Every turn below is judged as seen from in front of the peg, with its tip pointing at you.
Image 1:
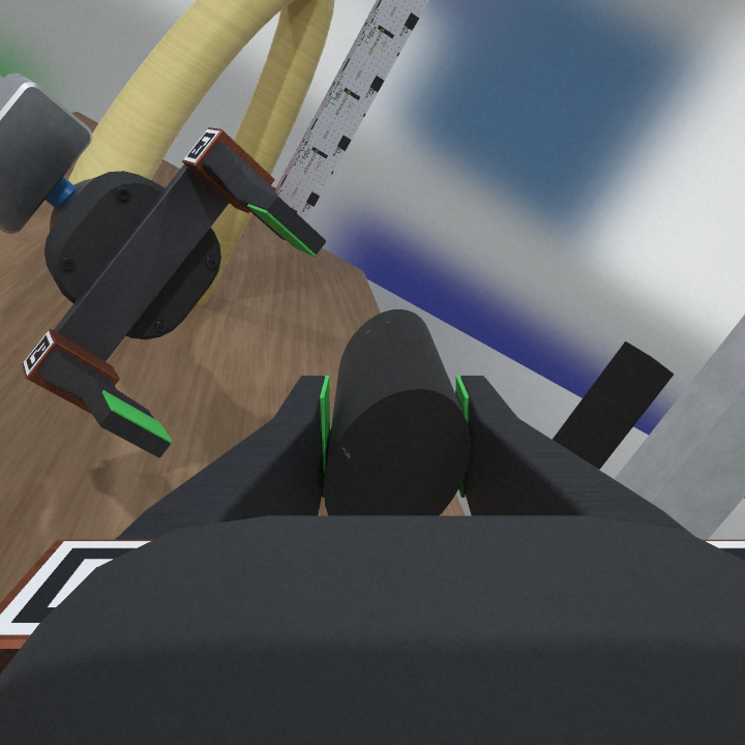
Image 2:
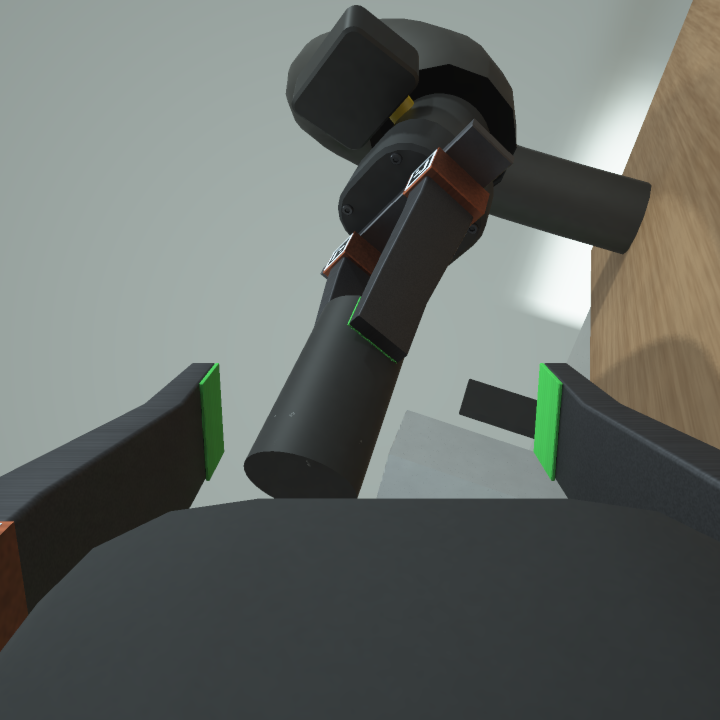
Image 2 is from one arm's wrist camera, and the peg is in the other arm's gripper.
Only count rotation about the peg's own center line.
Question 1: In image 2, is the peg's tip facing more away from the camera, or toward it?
Toward
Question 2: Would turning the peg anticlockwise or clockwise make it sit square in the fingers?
Clockwise
